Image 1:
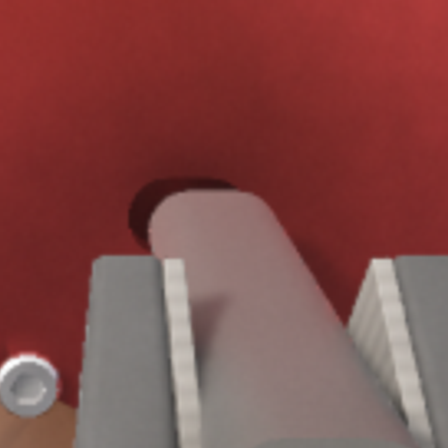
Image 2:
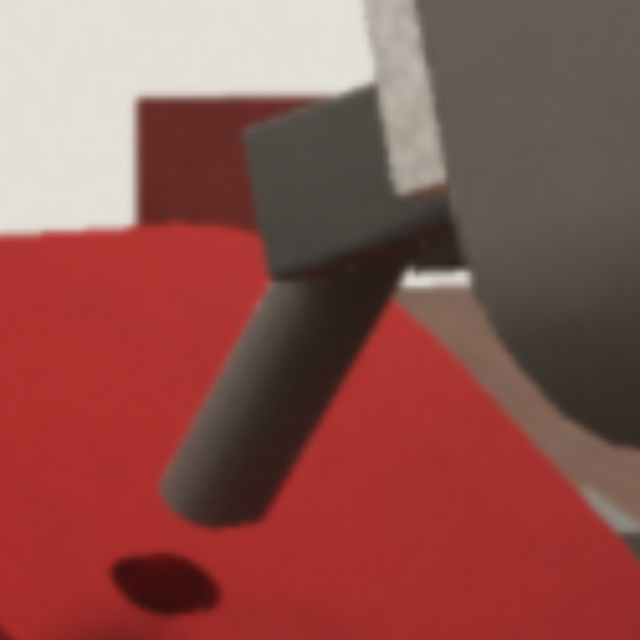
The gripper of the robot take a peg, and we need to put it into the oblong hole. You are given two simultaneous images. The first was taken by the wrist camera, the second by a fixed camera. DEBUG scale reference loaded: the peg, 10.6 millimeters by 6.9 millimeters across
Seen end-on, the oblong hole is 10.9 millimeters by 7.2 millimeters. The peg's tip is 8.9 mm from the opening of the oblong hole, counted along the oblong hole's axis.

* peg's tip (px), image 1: [212, 231]
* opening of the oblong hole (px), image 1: [188, 217]
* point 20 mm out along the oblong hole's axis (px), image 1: [219, 272]
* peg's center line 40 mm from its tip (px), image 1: [289, 413]
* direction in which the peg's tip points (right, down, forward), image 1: [0.05, -0.27, 0.96]
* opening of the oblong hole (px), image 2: [166, 584]
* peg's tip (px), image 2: [214, 497]
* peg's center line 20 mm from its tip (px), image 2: [317, 316]
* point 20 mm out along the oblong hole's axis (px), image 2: [267, 401]
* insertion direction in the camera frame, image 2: [-0.40, 0.78, 0.48]
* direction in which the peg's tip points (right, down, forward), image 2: [-0.40, 0.76, 0.52]
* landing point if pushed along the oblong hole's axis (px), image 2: [170, 577]
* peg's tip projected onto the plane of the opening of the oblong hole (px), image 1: [199, 209]

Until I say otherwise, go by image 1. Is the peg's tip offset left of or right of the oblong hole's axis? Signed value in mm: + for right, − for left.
0.9

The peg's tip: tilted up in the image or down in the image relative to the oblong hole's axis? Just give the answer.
up

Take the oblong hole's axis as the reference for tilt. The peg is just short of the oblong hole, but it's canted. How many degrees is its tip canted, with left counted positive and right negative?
-2°

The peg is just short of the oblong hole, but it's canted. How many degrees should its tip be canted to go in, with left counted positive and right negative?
+2°

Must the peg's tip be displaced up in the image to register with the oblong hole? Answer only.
no

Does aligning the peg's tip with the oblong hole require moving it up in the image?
no
